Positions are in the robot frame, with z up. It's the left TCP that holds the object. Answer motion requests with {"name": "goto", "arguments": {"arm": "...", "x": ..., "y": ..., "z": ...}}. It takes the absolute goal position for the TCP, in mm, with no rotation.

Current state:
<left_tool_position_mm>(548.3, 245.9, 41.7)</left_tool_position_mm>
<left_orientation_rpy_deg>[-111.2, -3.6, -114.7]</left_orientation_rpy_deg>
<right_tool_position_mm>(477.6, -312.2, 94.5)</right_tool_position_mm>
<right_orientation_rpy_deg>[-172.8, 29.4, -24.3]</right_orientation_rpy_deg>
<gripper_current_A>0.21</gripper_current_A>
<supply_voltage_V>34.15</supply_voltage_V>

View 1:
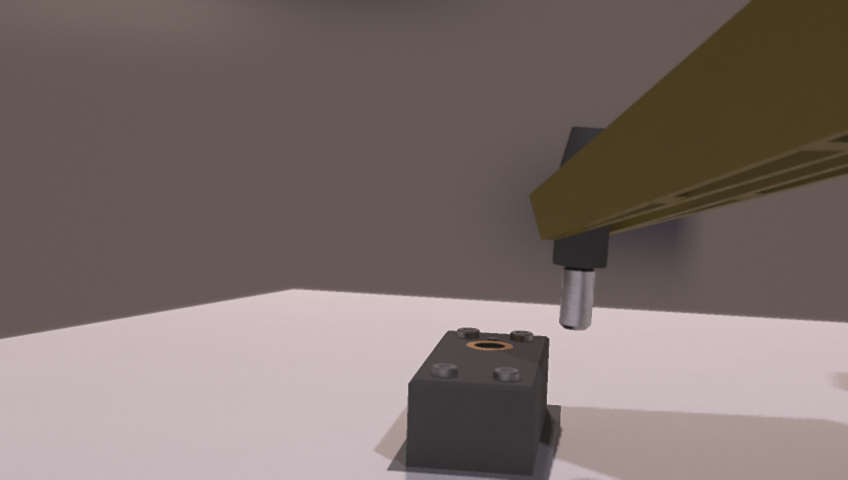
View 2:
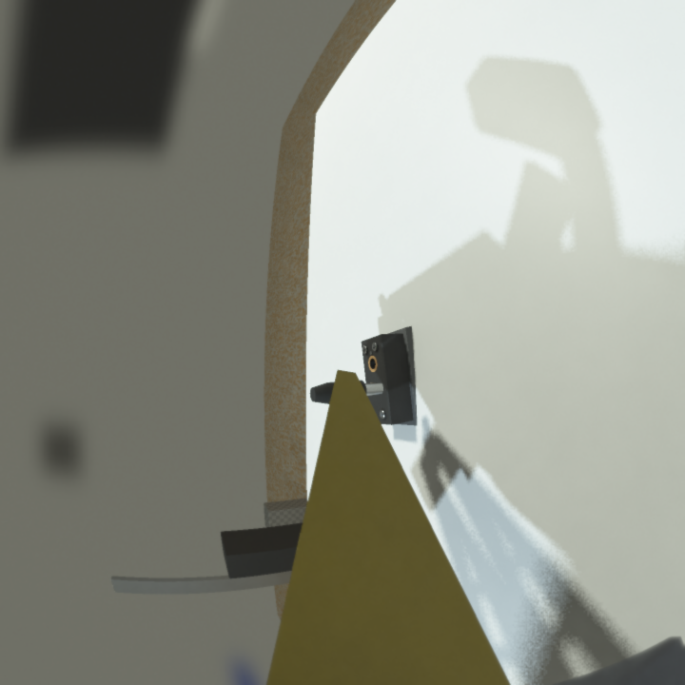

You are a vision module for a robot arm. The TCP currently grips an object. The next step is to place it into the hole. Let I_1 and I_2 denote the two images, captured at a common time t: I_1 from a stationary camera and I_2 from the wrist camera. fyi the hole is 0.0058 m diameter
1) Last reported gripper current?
0.21 A
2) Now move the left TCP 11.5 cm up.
{"name": "goto", "arguments": {"arm": "left", "x": 548.3, "y": 245.9, "z": 156.7}}
